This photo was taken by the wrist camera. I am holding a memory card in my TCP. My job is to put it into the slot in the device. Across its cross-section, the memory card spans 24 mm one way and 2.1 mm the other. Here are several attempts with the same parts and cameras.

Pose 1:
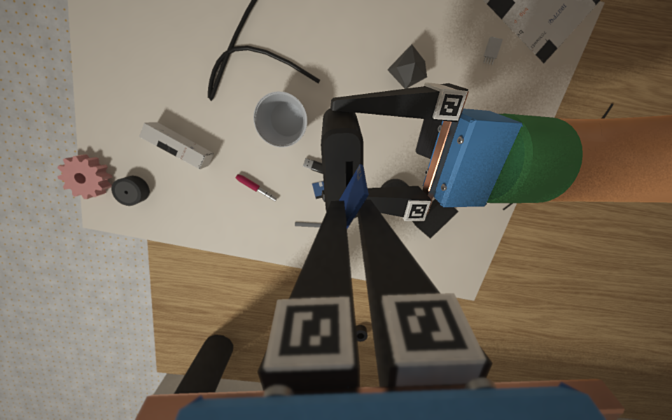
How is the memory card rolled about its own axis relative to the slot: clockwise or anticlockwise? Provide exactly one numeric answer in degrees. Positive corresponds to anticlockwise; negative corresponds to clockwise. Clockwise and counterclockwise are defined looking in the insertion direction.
-29

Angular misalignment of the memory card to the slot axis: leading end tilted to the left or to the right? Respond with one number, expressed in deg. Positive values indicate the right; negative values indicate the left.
2

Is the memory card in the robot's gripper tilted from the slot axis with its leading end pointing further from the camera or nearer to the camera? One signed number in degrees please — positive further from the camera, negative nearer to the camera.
4

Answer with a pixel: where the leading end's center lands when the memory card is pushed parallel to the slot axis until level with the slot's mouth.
(349, 177)

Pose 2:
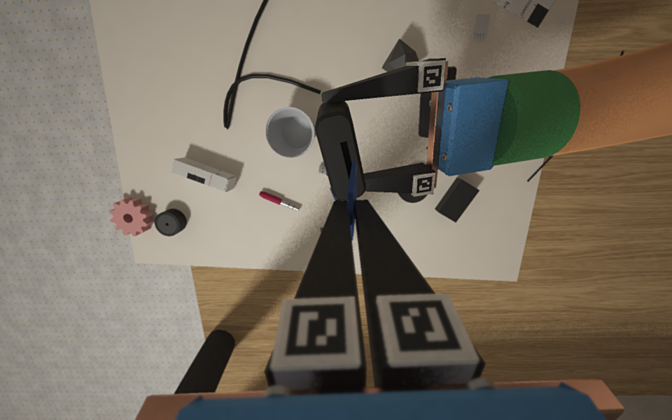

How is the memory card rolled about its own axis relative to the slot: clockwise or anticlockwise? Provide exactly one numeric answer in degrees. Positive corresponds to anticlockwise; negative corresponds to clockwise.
-12

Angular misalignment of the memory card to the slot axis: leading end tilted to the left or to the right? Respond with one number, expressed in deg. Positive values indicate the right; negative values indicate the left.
7

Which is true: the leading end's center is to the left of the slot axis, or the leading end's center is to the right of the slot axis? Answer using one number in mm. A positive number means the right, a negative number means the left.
1.7

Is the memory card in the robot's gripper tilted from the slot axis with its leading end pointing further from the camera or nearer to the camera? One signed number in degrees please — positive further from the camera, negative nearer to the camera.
0

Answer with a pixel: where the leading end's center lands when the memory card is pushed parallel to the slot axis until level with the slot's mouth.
(351, 164)

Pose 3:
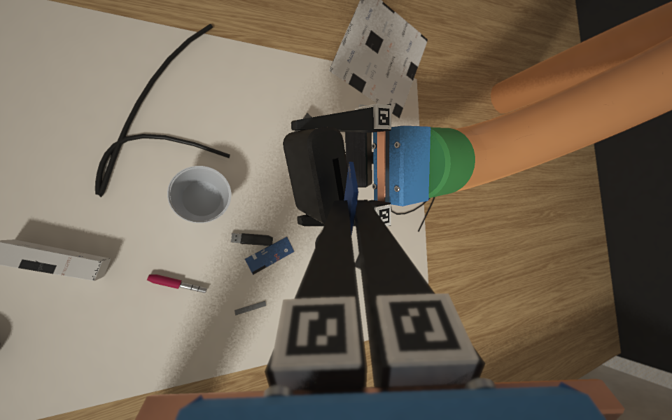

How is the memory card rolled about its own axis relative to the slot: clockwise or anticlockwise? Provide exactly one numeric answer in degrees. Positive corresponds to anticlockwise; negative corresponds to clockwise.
-11

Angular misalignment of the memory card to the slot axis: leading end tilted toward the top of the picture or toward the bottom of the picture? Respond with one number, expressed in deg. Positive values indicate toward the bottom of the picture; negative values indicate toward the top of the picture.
-25

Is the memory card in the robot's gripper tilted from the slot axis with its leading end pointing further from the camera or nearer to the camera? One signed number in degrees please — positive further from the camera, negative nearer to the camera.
21

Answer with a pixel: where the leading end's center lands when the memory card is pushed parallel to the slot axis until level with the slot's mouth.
(336, 180)

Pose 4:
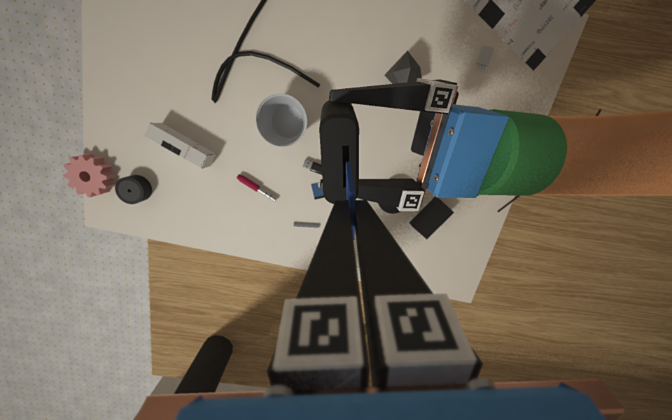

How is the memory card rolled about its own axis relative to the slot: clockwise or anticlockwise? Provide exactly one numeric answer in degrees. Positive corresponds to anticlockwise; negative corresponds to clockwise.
0

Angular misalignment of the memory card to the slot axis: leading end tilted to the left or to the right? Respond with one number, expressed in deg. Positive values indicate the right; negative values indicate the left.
0

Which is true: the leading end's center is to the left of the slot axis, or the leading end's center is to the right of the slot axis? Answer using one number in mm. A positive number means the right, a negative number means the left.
0.0

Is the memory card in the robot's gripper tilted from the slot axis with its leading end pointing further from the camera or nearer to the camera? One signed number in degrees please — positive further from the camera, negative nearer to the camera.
0

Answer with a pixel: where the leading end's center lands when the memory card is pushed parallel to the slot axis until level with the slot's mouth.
(346, 167)

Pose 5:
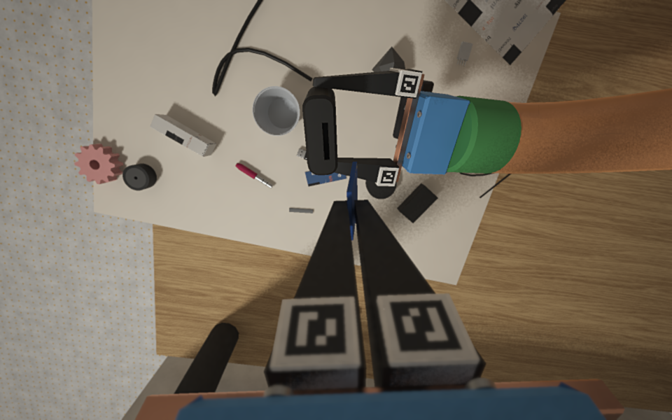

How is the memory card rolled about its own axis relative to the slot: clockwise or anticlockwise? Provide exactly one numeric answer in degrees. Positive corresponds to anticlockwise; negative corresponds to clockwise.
1

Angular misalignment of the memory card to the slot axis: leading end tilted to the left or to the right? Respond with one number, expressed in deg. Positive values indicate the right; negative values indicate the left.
8

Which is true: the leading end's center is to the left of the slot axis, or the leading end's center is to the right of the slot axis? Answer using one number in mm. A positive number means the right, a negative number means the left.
15.6

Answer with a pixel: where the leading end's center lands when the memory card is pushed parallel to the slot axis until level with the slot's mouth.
(349, 146)
